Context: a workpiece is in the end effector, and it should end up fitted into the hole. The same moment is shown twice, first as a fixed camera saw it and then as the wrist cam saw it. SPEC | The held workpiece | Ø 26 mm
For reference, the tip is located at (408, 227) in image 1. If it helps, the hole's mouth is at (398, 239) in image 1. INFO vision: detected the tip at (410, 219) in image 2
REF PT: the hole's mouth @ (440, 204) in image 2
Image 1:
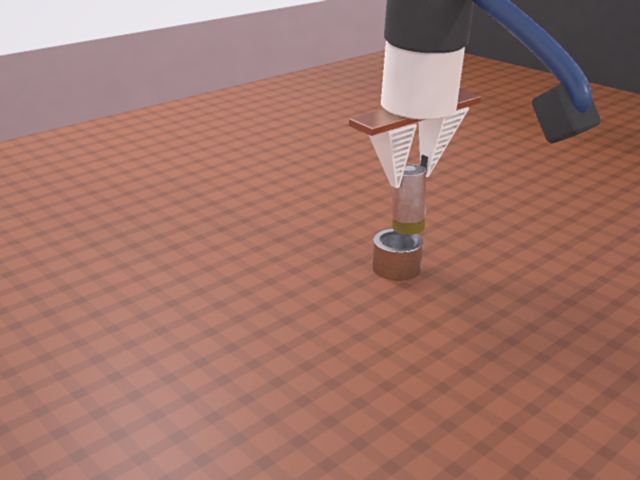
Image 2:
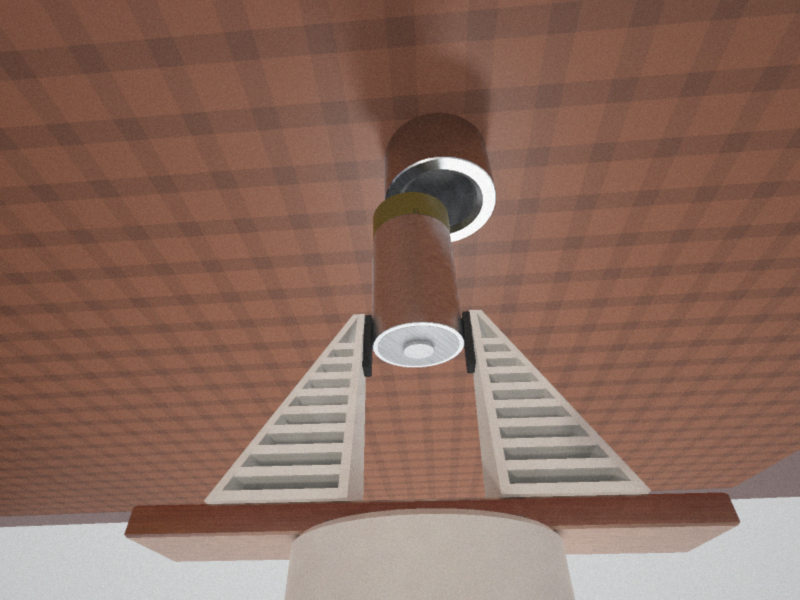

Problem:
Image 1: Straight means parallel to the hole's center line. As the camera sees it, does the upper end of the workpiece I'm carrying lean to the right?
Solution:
No

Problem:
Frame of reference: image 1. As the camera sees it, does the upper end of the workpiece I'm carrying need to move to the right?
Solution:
Yes

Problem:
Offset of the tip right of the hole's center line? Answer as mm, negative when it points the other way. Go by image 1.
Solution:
7

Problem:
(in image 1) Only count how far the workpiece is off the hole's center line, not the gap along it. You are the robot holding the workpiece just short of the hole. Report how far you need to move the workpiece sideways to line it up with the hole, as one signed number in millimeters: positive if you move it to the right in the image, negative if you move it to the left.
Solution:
-7 mm

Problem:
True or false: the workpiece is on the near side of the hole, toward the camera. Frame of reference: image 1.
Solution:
False

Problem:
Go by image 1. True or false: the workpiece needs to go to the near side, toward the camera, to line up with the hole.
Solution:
True

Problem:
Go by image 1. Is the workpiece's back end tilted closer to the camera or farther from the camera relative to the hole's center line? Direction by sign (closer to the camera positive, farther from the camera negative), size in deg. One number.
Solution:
-1

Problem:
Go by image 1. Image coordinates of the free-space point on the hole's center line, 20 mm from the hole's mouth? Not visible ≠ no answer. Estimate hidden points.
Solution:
(399, 217)

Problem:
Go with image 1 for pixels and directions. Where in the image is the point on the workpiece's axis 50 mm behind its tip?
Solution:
(409, 169)

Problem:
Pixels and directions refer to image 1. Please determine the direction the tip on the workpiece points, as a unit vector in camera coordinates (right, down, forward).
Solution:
[0.04, 0.90, 0.44]

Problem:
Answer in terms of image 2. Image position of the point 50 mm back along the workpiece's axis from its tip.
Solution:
(418, 347)

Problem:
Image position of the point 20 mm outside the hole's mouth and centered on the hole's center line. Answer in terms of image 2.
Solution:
(444, 245)

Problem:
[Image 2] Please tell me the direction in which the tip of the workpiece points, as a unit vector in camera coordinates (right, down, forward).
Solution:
[-0.03, -0.82, 0.57]

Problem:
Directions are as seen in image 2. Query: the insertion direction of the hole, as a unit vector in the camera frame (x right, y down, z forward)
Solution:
[-0.02, -0.79, 0.61]

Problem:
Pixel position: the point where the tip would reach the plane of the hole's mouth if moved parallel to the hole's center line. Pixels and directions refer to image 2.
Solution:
(409, 205)

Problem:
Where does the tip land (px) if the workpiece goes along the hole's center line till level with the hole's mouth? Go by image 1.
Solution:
(407, 235)
